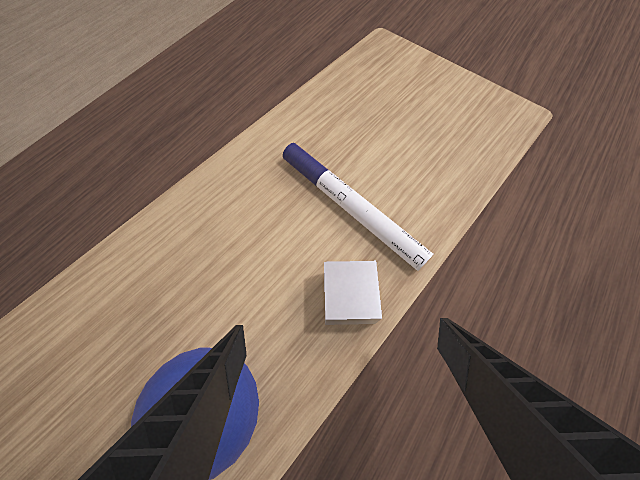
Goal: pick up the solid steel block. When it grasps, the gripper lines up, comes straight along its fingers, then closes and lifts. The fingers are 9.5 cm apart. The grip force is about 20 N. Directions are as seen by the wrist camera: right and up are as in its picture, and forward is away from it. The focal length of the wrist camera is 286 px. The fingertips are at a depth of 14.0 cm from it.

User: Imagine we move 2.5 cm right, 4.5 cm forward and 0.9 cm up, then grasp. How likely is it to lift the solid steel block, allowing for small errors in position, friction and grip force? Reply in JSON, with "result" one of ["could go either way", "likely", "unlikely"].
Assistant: {"result": "likely"}

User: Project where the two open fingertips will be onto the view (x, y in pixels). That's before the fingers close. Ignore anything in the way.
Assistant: [301, 301] and [448, 296]

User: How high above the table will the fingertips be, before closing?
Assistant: 1.2 cm
